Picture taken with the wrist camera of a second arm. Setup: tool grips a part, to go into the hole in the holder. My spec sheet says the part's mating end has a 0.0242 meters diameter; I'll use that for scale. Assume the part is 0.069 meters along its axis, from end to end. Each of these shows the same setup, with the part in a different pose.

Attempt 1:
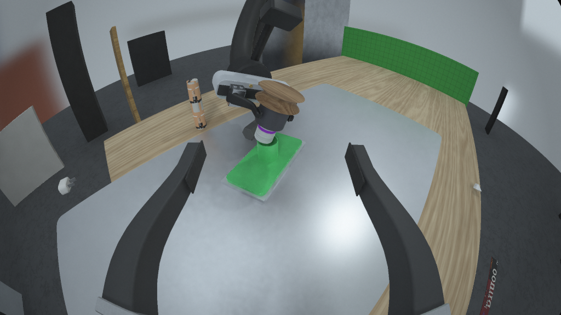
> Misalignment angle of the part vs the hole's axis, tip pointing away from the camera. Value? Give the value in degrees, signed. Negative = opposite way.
0
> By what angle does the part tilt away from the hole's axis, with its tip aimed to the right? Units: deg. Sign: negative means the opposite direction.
-20
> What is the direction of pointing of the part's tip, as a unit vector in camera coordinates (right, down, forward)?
[-0.35, 0.72, 0.60]

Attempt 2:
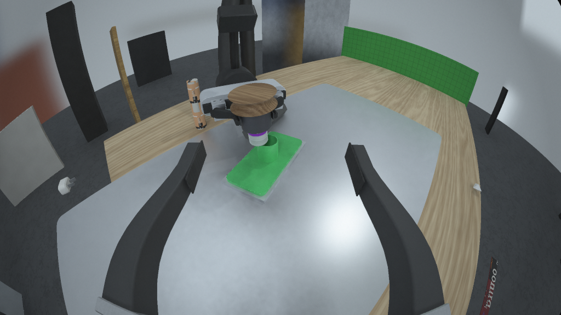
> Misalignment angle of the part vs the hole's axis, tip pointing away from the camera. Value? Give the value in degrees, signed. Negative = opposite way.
3
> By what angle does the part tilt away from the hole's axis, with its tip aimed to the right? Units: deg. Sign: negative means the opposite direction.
4
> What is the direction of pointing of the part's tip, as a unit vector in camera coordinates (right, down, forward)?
[0.06, 0.72, 0.69]

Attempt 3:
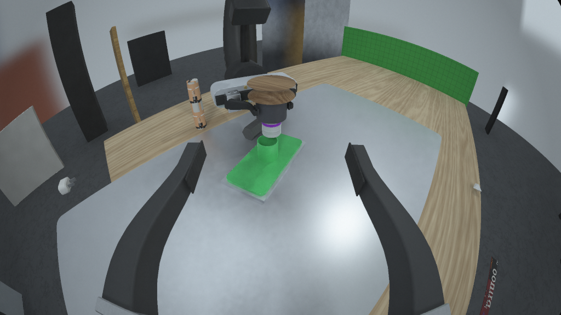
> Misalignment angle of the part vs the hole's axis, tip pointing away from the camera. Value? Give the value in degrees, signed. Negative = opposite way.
0
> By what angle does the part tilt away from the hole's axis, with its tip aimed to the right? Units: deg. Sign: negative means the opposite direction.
0
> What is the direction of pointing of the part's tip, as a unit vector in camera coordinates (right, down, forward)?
[-0.01, 0.75, 0.66]

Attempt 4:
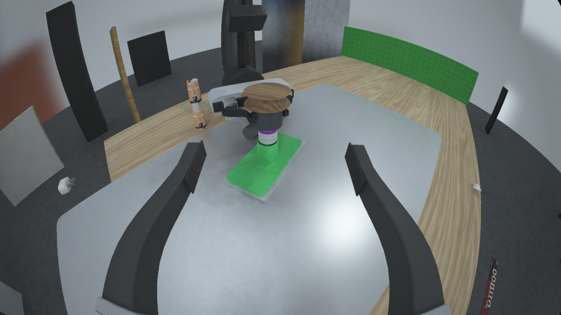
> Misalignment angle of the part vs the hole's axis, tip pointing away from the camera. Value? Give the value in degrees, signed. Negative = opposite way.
0
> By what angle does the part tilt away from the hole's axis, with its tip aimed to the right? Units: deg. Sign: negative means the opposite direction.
0
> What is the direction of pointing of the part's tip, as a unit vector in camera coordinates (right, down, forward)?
[-0.01, 0.75, 0.66]

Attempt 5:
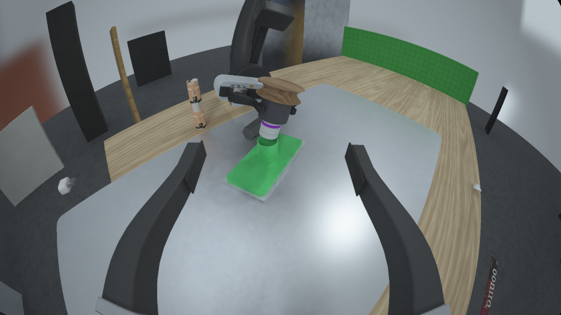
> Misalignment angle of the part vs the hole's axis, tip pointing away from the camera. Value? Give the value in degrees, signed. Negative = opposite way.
-6
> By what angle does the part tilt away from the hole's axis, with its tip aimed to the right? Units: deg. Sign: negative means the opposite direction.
-14
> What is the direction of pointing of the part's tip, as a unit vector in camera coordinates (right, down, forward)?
[-0.25, 0.80, 0.55]

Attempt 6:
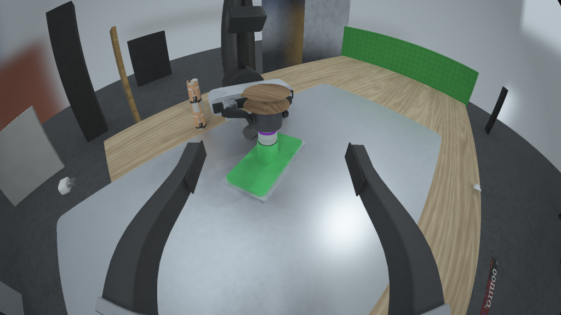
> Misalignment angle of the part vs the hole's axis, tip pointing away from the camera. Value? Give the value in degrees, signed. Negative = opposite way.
0
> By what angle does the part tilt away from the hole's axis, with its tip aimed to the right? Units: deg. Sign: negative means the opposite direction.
0
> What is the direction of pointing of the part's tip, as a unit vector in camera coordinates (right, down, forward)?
[-0.01, 0.75, 0.66]

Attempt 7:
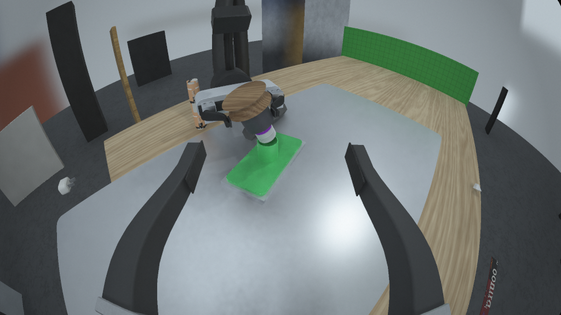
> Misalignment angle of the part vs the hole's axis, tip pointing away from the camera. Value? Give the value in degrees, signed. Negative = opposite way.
8
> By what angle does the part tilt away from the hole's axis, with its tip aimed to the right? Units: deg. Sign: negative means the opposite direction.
22
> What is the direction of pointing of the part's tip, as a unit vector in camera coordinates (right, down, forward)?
[0.36, 0.60, 0.71]

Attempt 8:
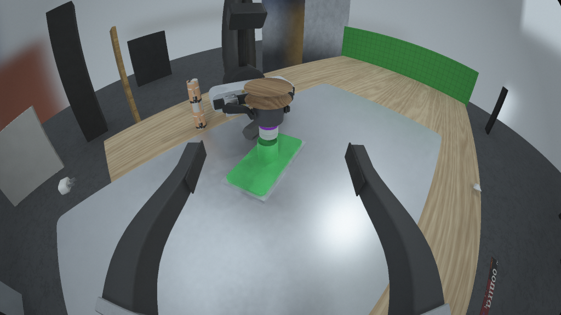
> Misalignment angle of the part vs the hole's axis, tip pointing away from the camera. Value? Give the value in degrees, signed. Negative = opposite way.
2
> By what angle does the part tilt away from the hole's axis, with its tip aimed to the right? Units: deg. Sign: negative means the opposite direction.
0
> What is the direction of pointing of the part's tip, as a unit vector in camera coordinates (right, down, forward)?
[-0.01, 0.72, 0.69]
